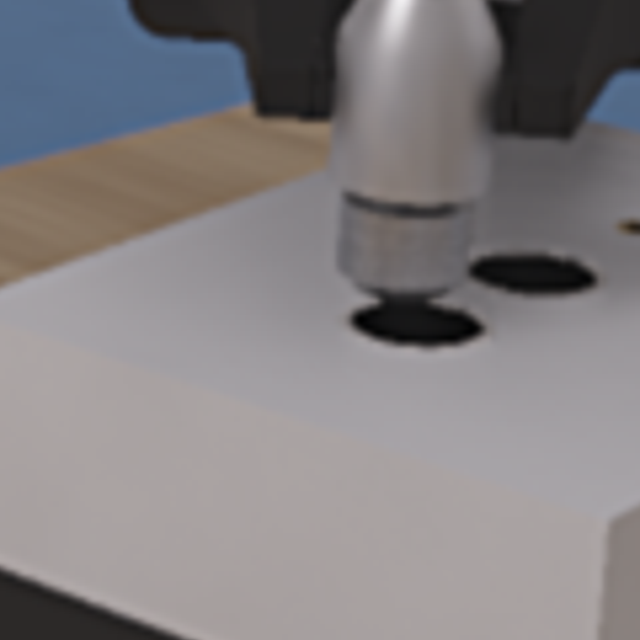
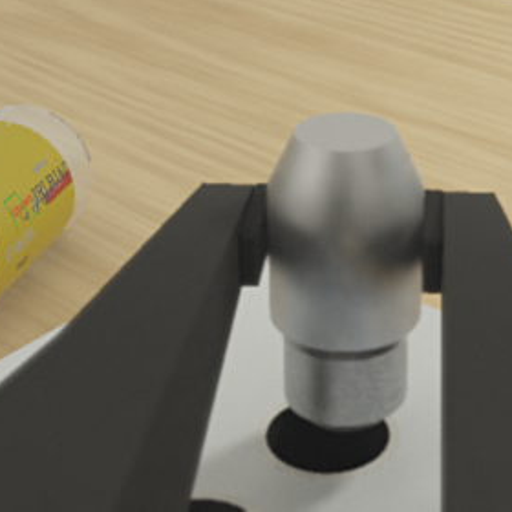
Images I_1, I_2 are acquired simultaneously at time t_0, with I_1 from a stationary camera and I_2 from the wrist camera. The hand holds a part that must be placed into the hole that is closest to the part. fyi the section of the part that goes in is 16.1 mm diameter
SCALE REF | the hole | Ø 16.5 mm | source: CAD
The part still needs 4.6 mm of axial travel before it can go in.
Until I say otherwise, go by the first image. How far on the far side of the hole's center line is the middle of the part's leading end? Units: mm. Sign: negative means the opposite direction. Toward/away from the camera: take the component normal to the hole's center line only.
0.1
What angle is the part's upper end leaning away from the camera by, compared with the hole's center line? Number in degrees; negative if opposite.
0
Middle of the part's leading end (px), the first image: (400, 287)
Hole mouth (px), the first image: (416, 324)
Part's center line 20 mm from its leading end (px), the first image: (412, 130)
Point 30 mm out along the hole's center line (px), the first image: (432, 89)
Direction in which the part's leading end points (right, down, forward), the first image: [-0.03, 0.95, 0.31]
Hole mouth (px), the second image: (328, 434)
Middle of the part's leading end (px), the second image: (345, 405)
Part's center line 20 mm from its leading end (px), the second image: (345, 267)
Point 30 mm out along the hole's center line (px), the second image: (329, 228)
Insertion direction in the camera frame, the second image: [-0.02, 0.96, 0.29]
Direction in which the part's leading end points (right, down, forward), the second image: [-0.01, 0.96, 0.28]
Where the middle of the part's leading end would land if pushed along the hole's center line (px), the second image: (345, 435)
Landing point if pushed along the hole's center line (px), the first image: (397, 322)
